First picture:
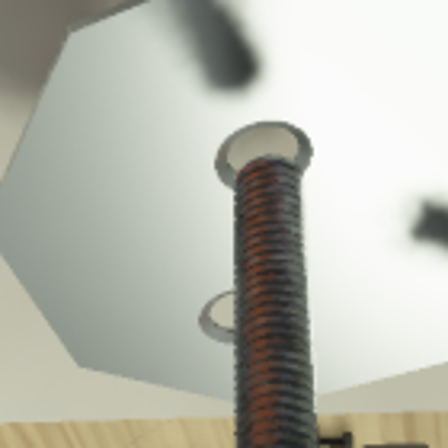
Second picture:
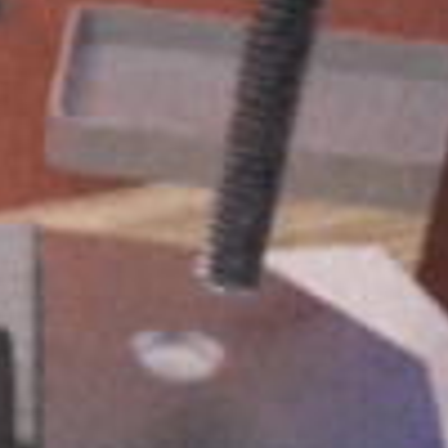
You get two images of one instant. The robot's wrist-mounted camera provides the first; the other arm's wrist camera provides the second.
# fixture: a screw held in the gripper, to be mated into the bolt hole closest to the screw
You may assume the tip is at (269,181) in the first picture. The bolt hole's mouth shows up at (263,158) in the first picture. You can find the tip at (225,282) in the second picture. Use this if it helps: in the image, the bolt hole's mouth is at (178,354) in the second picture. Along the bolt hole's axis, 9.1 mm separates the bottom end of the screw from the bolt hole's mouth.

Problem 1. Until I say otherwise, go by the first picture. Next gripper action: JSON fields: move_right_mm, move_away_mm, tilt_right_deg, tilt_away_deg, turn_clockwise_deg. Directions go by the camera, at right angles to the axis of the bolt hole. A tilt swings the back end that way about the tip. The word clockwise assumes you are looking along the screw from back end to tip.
{"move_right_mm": -0.3, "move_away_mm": 4.9, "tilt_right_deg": 4, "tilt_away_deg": 5, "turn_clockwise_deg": 0}
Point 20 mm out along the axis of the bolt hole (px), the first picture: (280,284)
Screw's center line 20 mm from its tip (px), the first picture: (272,306)
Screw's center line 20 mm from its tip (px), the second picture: (261,118)
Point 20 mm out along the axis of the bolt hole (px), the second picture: (203,203)
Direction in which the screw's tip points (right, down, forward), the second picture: [-0.14, 0.90, 0.42]
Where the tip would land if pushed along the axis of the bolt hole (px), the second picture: (213,348)
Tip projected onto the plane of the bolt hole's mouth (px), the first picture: (261,126)
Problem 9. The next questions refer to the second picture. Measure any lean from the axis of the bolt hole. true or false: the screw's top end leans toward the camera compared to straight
false
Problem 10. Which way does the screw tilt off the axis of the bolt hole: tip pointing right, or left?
Left
